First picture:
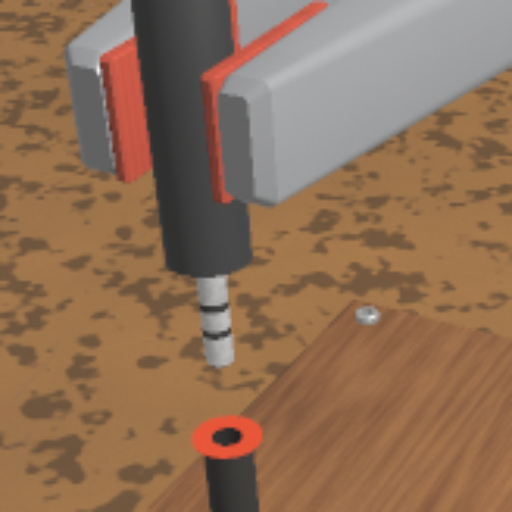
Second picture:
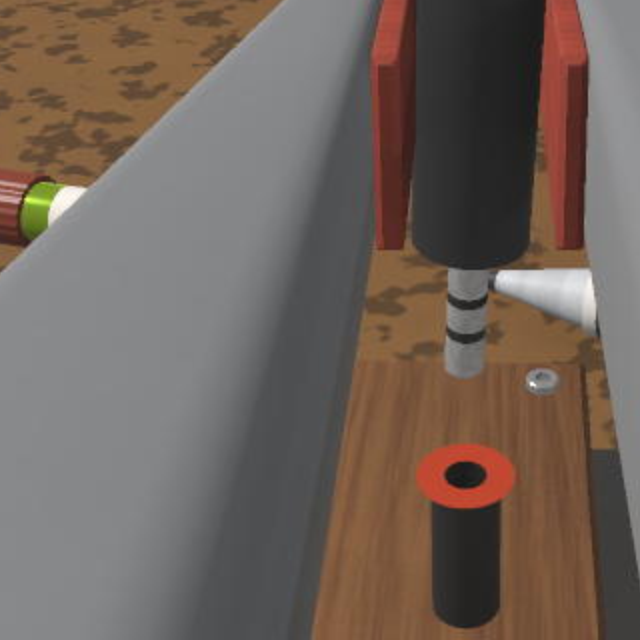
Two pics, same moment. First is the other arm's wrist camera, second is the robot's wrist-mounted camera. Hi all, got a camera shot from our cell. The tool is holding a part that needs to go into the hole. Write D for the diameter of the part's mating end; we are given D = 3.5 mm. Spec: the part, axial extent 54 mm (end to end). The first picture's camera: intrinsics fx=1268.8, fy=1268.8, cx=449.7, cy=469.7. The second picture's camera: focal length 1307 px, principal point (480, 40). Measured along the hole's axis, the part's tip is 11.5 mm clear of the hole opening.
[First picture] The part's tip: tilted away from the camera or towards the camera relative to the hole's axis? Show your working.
Tip at (220, 362)
30 mm back along its center line: (194, 126)
If it were straight, that would be at (196, 133)
The difference has a component of 8.0 px away from the camera
At about 3.69 px/mm, that's 8.0 / 3.69 = 2.2 mm
Its top leans asin(2.2 / 30) = 4° that way, so its tip points towards the camera
Answer: towards
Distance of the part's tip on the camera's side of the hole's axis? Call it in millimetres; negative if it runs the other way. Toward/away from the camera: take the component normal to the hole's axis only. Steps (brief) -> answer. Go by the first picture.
The first picture: tip at (220, 362), hole at (227, 436)
The second picture: tip at (463, 370), hole at (465, 475)
Let g be the gap along the axis, d the offset away from the first picture's camera, and s the offset to the right in the first picture
s ≈ 0.1 mm
In the first picture it looks 9.2 mm out along the axis: 0.81 g + 0.59 d = 9.2
In the second picture it looks 9.0 mm out along the axis: 0.78 g - 0.53 d - 0.33 s = 9.0
Solving: g = 11.5 mm, d = -0.2 mm
Answer: 0.2
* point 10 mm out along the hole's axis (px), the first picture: (220, 372)
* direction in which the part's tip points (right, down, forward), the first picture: [-0.01, 0.83, 0.56]
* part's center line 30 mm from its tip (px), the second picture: (478, 67)
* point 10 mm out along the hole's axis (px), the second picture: (465, 384)
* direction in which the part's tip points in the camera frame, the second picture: [-0.04, 0.92, 0.40]
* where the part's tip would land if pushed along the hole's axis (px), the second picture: (464, 475)
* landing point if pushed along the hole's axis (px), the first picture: (228, 437)
